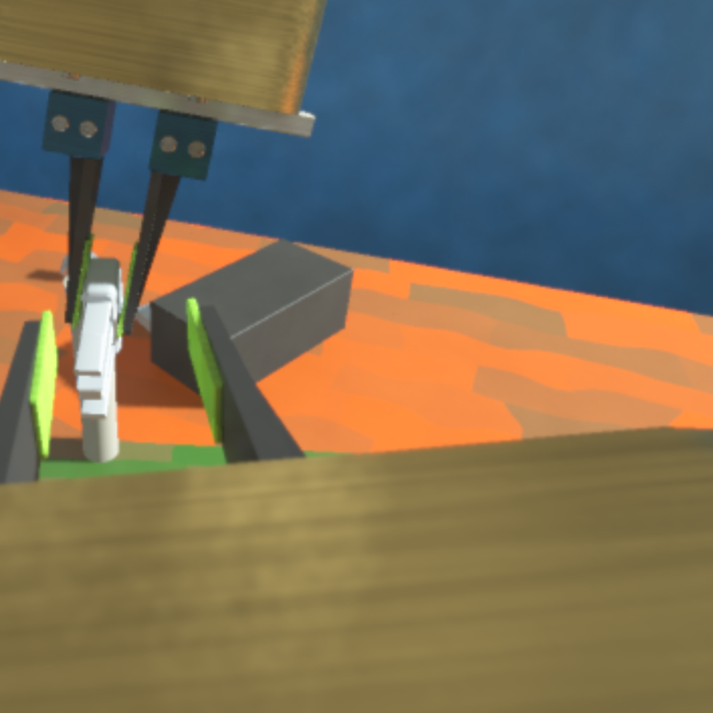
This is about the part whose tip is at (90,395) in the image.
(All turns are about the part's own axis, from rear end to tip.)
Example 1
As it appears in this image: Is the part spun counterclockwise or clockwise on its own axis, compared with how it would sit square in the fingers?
counterclockwise

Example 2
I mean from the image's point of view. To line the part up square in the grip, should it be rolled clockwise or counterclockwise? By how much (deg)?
clockwise, 10°

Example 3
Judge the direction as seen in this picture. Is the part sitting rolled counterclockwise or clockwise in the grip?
counterclockwise

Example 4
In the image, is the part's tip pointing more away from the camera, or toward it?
toward

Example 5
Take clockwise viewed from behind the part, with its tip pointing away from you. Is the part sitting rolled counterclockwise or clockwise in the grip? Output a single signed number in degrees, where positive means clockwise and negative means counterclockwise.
10
